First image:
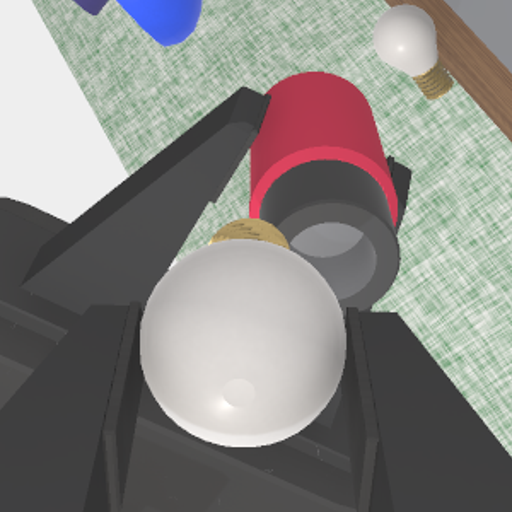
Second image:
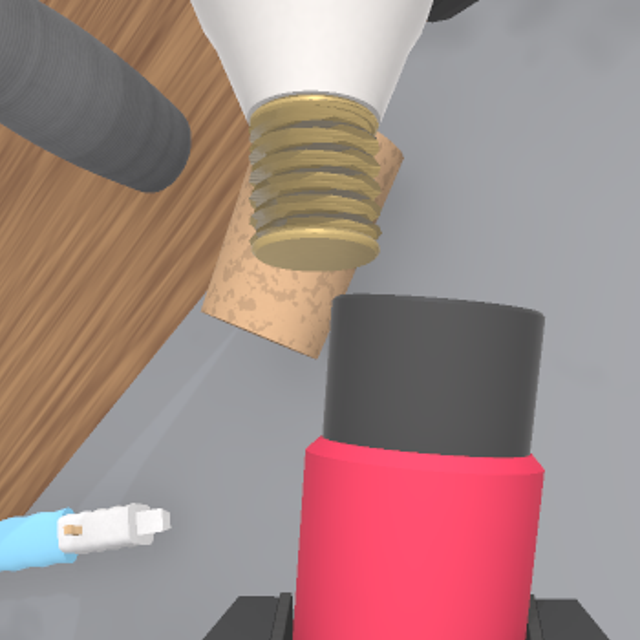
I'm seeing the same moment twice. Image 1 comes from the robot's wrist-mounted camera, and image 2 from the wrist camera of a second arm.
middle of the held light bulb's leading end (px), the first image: [248, 257]
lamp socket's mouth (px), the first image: [329, 262]
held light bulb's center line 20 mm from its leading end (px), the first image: [244, 319]
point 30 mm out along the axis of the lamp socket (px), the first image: [348, 404]
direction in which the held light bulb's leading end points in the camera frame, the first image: [0.05, -0.34, 0.94]
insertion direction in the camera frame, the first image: [0.03, -0.51, 0.86]
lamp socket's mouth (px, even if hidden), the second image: [438, 305]
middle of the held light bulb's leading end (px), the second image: [316, 255]
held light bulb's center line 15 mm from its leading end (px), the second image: [313, 87]
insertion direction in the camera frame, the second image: [-0.08, 0.98, 0.19]
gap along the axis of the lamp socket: 3.3 mm
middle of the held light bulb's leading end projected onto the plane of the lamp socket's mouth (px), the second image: [313, 293]
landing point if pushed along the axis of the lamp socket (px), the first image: [249, 245]
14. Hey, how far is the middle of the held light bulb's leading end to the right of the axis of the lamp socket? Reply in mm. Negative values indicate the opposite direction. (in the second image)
-11.5
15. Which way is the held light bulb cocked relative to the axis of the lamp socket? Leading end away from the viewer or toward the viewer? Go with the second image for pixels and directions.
toward
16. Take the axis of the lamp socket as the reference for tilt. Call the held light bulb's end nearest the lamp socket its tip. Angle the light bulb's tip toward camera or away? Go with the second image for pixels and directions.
away
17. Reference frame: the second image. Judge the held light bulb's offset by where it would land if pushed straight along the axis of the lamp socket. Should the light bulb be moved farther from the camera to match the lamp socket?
Yes
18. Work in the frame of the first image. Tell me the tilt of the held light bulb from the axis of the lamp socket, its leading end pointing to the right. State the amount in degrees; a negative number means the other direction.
0
